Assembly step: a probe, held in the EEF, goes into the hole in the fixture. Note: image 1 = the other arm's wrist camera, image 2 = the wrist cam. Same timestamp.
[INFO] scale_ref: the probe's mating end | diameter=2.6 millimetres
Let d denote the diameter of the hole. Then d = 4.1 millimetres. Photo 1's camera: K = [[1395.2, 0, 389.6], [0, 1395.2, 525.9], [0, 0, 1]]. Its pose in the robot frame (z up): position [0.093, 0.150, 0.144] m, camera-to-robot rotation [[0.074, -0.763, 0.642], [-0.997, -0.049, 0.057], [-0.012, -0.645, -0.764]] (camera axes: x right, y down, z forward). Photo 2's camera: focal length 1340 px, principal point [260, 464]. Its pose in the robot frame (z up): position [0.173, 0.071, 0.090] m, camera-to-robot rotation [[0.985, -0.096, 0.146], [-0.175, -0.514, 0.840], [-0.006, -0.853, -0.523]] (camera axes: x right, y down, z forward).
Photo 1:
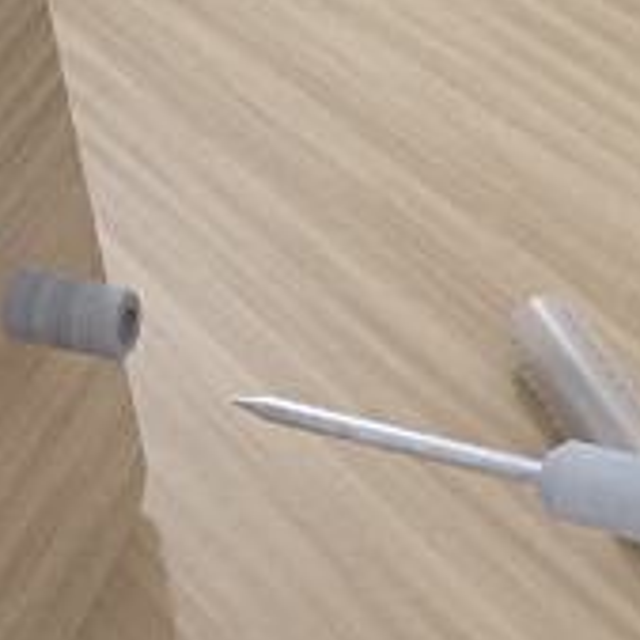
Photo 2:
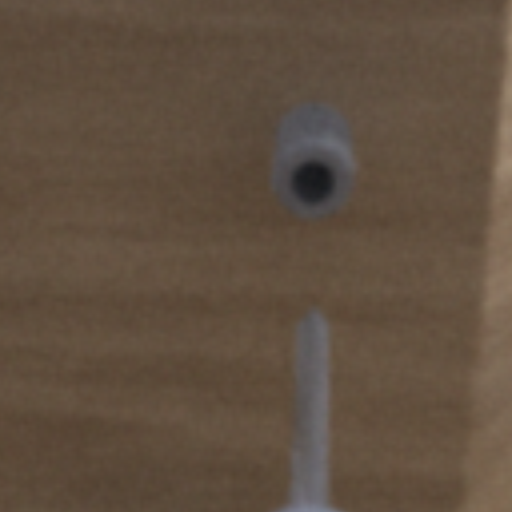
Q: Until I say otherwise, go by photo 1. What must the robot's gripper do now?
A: Swing the probe's back end 2.1° toward the top of the picture, pivoting on its tip. Move the probe 5 mm toward the top of the picture and 6 mm to the near side. Then guide it straight in.
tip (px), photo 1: [231, 399]
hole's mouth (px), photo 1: [128, 326]
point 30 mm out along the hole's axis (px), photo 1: [412, 381]
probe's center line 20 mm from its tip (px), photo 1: [414, 444]
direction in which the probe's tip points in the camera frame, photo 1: [-0.96, -0.24, 0.16]
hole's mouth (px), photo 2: [313, 182]
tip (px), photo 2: [314, 308]
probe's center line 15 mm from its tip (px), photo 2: [311, 397]
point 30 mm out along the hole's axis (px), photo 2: [311, 324]
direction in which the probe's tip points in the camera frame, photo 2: [0.04, -0.56, 0.83]
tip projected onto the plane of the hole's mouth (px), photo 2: [314, 263]
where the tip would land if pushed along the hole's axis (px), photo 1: [140, 381]
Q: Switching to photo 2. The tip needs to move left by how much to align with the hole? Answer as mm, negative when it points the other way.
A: 0
